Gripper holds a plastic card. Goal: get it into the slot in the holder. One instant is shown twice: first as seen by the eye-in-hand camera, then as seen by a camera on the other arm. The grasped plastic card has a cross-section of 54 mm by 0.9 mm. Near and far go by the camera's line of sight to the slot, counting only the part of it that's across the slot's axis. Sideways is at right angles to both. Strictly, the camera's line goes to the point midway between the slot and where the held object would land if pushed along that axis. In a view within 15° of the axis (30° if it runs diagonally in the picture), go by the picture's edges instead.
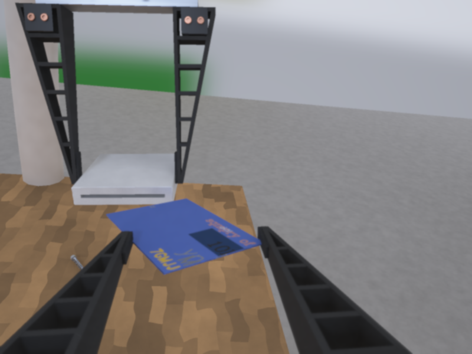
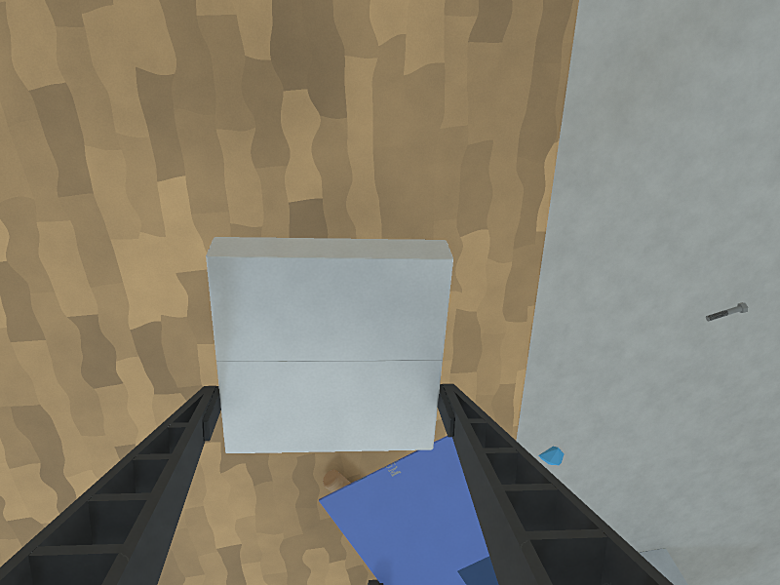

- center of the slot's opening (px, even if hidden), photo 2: [330, 438]
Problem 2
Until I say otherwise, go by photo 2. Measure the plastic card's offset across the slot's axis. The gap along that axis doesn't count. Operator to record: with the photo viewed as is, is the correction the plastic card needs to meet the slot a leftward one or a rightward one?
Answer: Leftward
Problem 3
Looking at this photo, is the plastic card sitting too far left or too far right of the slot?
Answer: It's sitting too far right.
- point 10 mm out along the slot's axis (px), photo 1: [119, 202]
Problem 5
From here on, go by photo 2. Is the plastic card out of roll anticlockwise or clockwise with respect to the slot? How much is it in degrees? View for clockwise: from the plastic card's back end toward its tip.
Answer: 1 degree clockwise
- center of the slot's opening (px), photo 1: [123, 196]
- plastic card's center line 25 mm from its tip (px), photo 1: [164, 217]
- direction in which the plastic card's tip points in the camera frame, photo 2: [-0.48, -0.81, -0.35]
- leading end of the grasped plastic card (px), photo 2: [386, 466]
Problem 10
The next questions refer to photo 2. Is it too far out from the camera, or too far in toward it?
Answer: Too far out from the camera, 2.1 mm.
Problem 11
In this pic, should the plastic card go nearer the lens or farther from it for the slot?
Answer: Nearer
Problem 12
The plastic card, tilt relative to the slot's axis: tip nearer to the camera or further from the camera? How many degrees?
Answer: 6 degrees further
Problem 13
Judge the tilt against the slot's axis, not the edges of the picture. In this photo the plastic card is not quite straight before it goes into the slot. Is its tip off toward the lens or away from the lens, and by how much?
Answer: Away from the lens, 6°
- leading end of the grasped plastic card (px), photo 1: [148, 206]
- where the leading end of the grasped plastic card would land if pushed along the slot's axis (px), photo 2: [388, 435]
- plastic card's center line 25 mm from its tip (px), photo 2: [419, 515]
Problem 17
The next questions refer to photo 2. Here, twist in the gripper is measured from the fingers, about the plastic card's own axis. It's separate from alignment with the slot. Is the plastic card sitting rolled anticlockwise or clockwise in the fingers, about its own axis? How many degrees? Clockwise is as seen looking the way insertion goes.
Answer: 1 degree anticlockwise
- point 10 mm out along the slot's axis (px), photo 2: [330, 461]
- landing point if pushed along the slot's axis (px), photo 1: [151, 197]
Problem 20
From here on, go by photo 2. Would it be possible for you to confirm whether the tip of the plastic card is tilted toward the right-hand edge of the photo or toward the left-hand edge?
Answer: It is tilted toward the left-hand edge.
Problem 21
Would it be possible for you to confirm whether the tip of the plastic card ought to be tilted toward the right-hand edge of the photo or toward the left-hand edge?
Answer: It ought to be tilted toward the right-hand edge.
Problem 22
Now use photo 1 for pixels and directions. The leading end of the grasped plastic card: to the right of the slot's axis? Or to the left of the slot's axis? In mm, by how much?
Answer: 17.7 mm right
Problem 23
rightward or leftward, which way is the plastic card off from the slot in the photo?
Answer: rightward
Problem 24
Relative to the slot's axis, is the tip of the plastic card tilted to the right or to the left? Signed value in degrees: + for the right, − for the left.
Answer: -24
